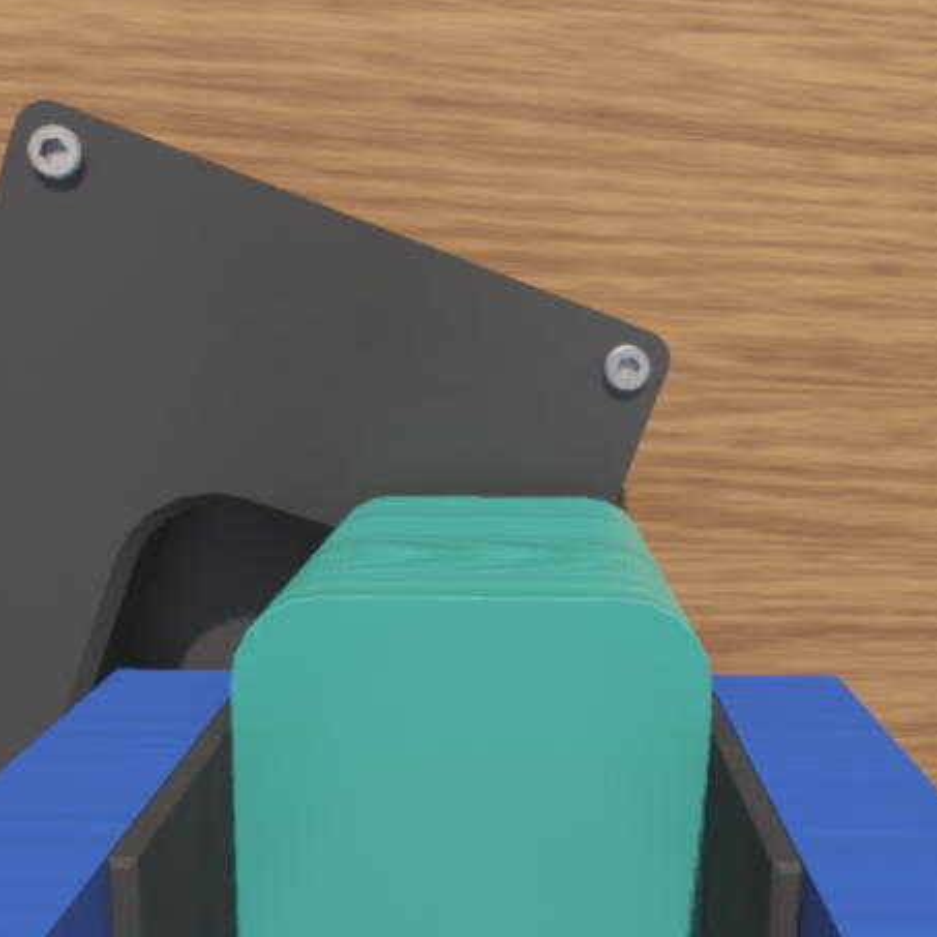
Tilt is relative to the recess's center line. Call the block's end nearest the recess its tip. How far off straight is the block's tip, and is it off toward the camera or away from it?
2°, away from the camera

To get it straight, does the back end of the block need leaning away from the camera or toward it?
Away from the camera

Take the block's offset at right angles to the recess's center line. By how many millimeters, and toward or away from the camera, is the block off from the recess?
10 mm toward the camera.

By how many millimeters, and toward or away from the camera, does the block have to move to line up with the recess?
10 mm away from the camera.

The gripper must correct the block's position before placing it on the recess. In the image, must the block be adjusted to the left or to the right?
To the left

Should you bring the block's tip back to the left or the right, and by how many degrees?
The left, 7°

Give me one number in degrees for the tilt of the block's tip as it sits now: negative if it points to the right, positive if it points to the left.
-7°

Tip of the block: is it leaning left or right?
Right.

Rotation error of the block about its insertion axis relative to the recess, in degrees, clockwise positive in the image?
-20
